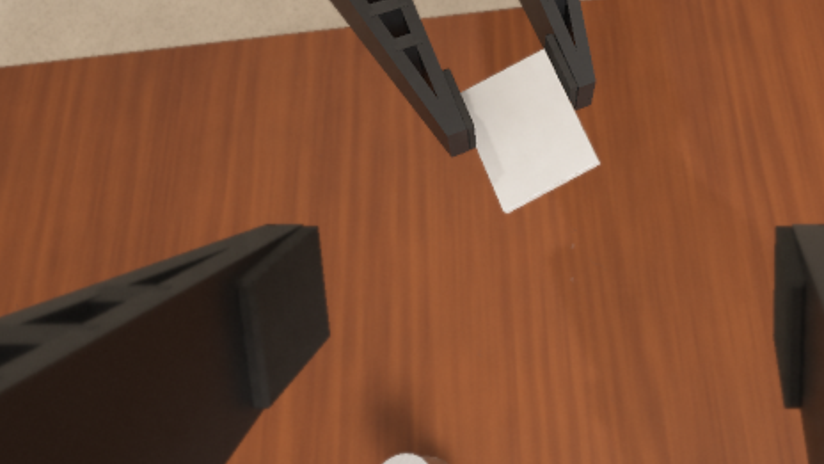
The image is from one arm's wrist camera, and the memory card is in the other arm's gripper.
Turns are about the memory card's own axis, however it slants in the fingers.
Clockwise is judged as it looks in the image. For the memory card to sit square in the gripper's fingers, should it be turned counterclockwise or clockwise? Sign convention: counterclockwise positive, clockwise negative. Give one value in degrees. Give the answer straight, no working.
-19

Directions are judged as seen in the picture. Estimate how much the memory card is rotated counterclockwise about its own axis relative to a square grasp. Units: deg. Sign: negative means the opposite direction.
19

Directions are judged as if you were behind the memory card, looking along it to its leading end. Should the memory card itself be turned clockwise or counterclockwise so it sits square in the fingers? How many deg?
counterclockwise, 19°
